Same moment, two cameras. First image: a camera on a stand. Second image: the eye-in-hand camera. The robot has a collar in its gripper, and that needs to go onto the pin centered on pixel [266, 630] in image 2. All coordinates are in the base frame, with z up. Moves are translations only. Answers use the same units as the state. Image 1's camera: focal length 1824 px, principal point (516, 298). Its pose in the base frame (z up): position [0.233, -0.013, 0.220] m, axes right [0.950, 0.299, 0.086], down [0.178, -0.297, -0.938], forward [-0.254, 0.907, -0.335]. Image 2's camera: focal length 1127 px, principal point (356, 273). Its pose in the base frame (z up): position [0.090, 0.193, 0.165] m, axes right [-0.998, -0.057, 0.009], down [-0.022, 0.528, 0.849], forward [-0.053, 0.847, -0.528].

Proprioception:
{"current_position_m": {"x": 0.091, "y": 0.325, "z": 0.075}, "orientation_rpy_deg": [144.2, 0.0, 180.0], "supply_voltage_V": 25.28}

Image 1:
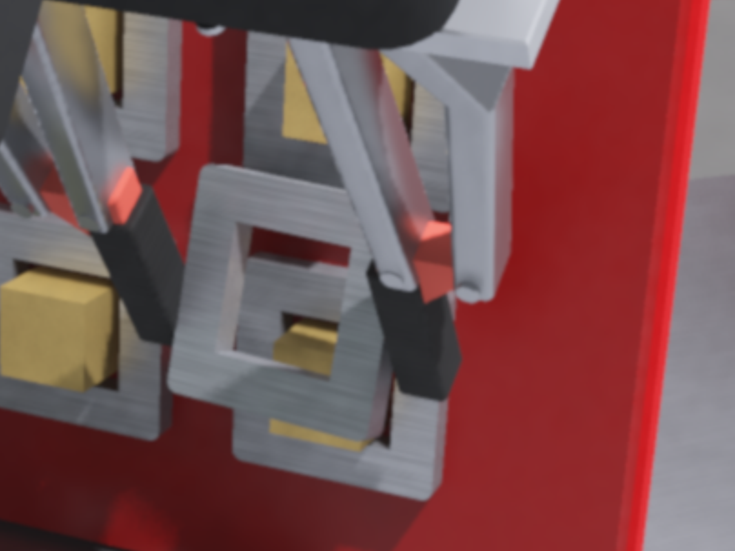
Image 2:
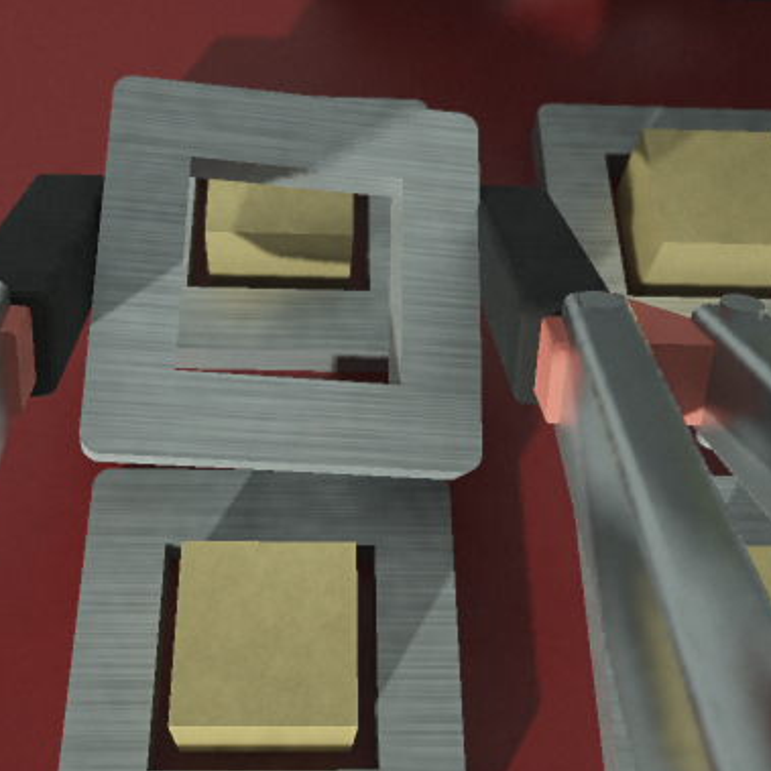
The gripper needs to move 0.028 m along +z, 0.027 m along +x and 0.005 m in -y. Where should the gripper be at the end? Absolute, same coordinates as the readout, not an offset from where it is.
{"x": 0.118, "y": 0.320, "z": 0.103}

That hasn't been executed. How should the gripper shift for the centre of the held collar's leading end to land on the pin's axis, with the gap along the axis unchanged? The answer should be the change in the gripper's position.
{"x": 0.001, "y": 0.000, "z": 0.043}

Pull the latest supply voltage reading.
25.28 V
